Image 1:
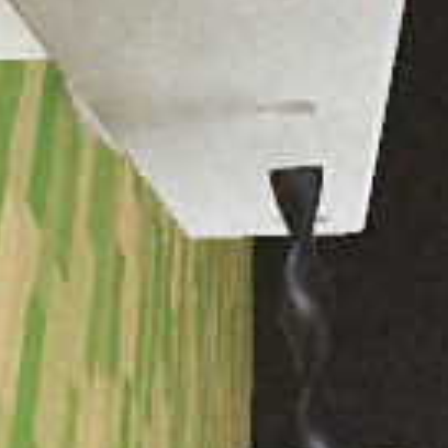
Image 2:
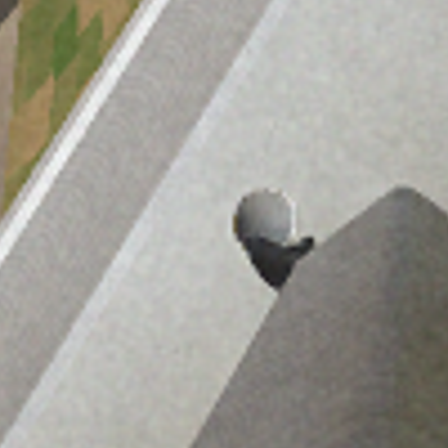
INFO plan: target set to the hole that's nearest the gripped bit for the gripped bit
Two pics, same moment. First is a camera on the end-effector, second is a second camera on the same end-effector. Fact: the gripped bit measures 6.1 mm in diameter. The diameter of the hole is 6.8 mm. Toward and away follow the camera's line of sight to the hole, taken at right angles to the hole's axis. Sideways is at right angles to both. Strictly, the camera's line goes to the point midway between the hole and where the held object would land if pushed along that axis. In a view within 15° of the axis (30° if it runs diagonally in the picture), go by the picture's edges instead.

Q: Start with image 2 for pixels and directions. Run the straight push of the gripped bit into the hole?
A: Not yet. Swing the gripped bit's back end 3 deg away from the camera, pivoting on its leading end. Move the gripped bit 3.2 mm up in the image and 1.8 mm away from the camera. Then slide it straight in.
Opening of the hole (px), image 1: [286, 109]
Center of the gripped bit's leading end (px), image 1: [296, 169]
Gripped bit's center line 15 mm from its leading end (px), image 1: [307, 304]
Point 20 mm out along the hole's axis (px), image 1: [291, 282]
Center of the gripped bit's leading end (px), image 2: [269, 255]
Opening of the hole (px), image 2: [265, 221]
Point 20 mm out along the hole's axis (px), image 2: [345, 244]
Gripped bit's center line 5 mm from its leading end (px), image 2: [286, 261]
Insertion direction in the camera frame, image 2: [-0.47, 0.04, 0.88]
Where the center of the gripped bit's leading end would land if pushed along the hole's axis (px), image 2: [240, 246]
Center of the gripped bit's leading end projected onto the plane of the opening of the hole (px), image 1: [294, 100]
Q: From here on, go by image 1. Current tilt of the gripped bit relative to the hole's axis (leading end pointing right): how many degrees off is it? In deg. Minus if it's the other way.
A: -3
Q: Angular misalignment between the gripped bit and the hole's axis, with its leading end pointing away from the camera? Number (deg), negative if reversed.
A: 1
